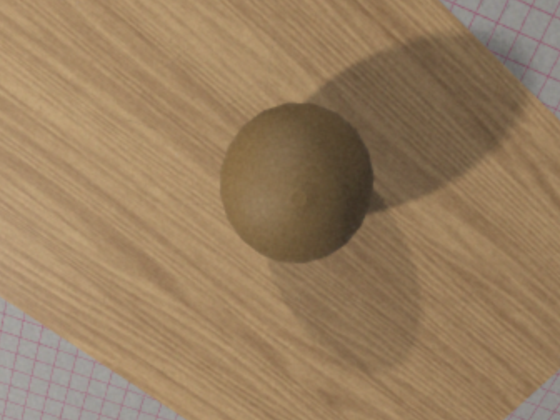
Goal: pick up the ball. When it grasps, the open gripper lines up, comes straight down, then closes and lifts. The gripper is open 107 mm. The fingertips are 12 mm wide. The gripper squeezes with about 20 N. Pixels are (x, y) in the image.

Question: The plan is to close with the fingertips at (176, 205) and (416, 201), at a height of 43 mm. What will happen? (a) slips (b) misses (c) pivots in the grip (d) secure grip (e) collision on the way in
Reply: d
